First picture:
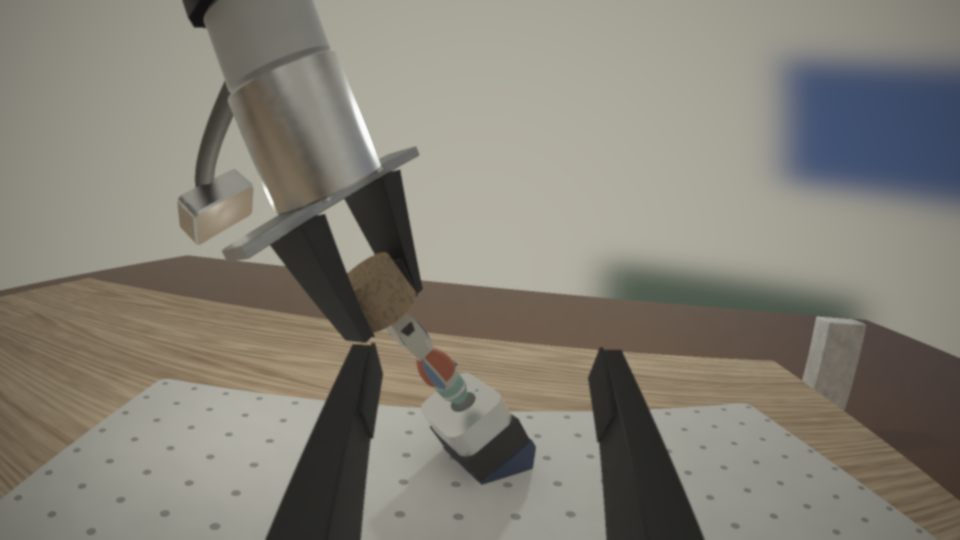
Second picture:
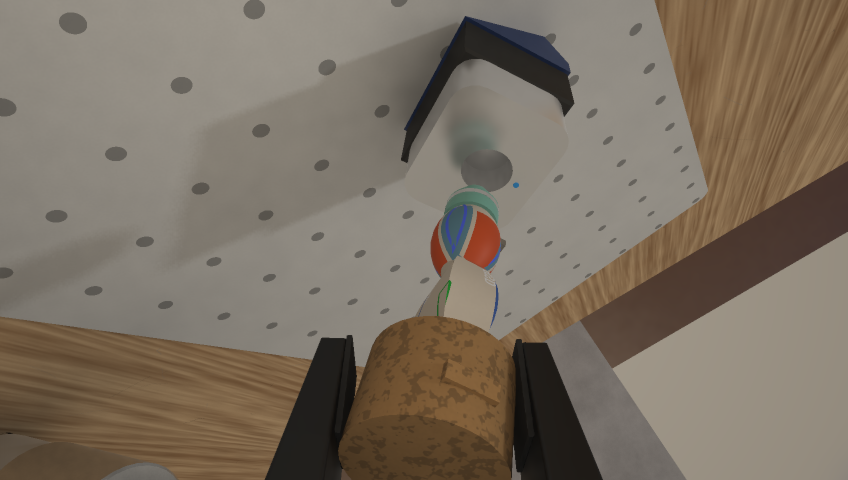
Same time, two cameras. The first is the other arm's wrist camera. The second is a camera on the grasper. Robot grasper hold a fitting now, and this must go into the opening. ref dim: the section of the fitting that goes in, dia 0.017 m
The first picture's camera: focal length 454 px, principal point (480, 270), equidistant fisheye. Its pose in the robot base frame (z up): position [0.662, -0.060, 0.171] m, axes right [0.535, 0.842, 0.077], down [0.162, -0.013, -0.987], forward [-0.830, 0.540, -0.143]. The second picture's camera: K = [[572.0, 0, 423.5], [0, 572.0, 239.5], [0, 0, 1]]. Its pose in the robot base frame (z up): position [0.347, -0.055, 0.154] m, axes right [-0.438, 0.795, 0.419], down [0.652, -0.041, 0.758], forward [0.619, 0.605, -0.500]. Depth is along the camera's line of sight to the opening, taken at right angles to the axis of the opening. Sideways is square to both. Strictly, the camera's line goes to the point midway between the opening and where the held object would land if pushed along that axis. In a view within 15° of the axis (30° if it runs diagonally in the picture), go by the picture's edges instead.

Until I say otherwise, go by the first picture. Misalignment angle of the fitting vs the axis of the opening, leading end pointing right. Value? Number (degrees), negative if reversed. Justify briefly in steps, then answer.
Leading end at (460, 397)
50 mm back along its center line: (413, 341)
If it were straight, that would be at (422, 335)
The difference has a component of 10.7 px left
At about 1.82 px/mm, that's 10.7 / 1.82 = 5.9 mm
Its tail end leans asin(5.9 / 50) = 7° that way, so its leading end points right
So: +7
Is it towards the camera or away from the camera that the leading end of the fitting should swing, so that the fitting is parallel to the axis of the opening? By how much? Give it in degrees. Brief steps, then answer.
If it were straight, the fitting would be seen about 53° from end-on
It's seen about 53° from end-on
Its tail end leans 53 - 53 = 0°
So: 0°
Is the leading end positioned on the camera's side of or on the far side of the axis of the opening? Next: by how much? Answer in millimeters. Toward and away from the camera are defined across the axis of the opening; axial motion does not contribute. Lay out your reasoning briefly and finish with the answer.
The first picture: leading end at (460, 397), opening at (463, 401)
The second picture: leading end at (474, 196), opening at (486, 171)
Let g be the gap along the axis, d the offset away from the first picture's camera, and s the offset to the right in the first picture
s ≈ 0.1 mm
In the first picture it looks 3.0 mm out along the axis: 0.79 g + 0.62 d = 3.0
In the second picture it looks 8.3 mm out along the axis: 0.56 g - 0.6 d + 0.57 s = 8.3
Solving: g = 8.4 mm, d = -5.9 mm
So: Camera's side, 5.9 mm
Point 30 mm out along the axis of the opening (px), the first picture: (442, 367)
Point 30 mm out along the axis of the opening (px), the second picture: (487, 228)
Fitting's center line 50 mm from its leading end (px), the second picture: (455, 299)
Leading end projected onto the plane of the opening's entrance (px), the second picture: (475, 181)
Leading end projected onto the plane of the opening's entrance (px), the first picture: (466, 406)
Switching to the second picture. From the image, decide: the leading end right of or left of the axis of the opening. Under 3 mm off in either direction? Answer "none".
Left
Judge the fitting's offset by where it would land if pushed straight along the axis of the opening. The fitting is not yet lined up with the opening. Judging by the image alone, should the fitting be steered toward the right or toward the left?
Toward the right
